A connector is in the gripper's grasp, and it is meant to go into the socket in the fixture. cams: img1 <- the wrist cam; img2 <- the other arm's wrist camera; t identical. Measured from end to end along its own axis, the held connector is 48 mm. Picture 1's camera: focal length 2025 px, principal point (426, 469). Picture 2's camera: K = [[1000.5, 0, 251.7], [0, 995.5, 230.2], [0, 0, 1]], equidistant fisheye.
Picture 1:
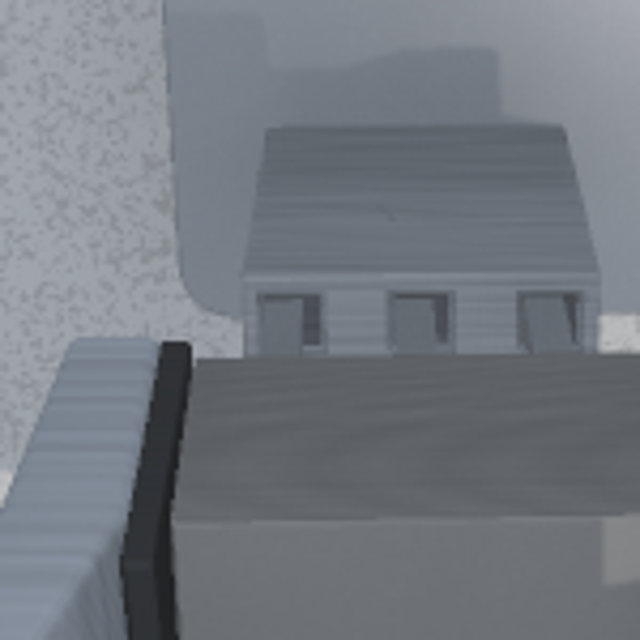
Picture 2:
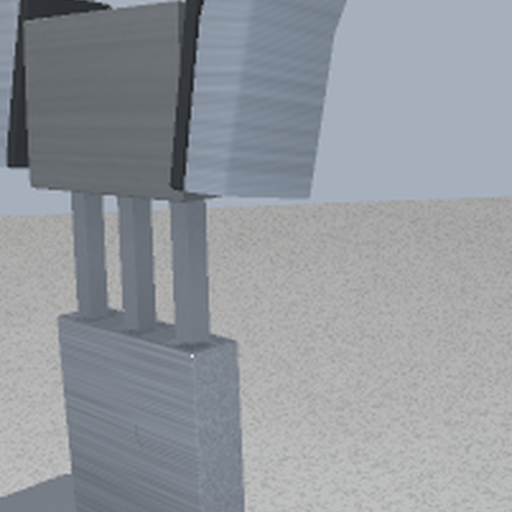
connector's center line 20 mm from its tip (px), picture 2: (134, 198)

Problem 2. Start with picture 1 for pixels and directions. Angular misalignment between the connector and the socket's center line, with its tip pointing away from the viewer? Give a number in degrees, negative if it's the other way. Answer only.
-2

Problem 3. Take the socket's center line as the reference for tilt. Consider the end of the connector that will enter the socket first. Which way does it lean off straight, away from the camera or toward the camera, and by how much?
Toward the camera, 2°
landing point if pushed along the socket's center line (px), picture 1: (413, 313)
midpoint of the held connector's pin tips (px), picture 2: (140, 326)

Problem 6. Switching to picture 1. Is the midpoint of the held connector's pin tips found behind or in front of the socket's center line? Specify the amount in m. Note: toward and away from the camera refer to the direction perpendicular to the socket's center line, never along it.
0.0009 m in front
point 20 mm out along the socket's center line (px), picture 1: (424, 416)
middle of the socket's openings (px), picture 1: (421, 322)

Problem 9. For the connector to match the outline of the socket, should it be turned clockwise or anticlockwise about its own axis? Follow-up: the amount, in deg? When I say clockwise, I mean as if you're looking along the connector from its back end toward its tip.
0 degrees
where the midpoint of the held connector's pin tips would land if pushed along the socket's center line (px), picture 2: (140, 329)
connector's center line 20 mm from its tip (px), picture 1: (420, 416)

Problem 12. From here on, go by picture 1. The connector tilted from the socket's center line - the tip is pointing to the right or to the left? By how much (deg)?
1 degree left
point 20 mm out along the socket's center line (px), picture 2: (134, 200)
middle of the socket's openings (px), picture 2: (141, 327)
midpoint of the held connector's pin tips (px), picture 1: (413, 315)

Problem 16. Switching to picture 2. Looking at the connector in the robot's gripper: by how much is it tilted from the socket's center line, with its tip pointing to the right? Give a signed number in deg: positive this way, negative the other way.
-1

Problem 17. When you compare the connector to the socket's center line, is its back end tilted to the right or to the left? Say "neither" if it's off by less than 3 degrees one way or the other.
neither
